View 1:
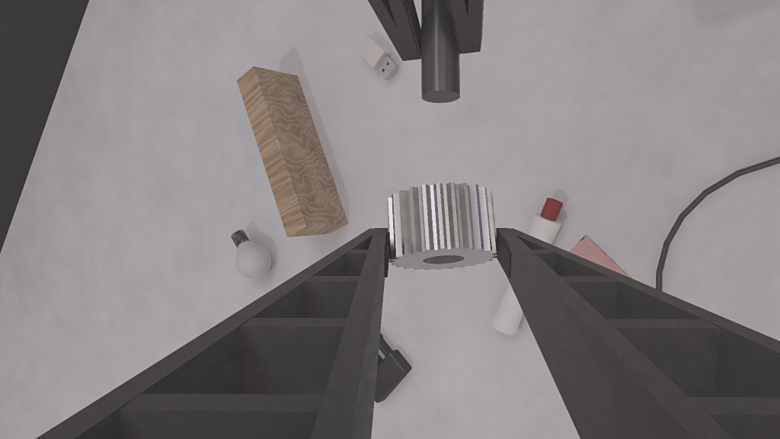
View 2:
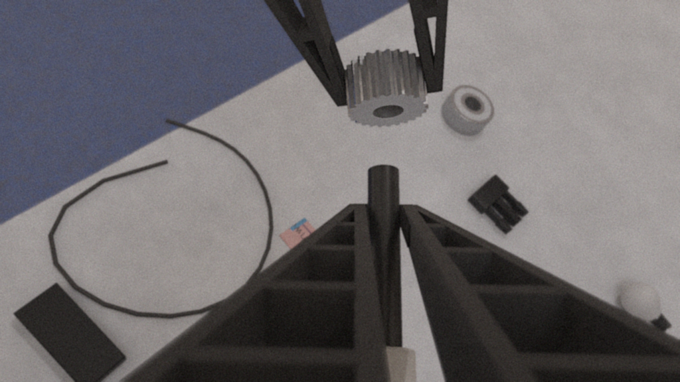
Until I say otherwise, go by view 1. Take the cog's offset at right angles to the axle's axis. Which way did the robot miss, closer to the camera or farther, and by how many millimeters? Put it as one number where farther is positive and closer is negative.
+6.6 mm
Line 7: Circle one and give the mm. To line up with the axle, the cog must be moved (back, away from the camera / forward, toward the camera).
Forward, toward the camera, 6.6 mm
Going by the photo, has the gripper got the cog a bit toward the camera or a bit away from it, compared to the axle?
A bit away from the camera, 6.6 mm.
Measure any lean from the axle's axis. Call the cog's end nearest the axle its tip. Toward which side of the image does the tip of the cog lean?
Left
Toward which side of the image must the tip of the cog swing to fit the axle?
Right
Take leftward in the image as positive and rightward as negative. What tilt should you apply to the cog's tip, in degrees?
-4°
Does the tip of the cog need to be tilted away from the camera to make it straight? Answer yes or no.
no
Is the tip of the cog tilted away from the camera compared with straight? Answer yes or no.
yes
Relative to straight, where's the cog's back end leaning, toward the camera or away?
It's leaning toward the camera.
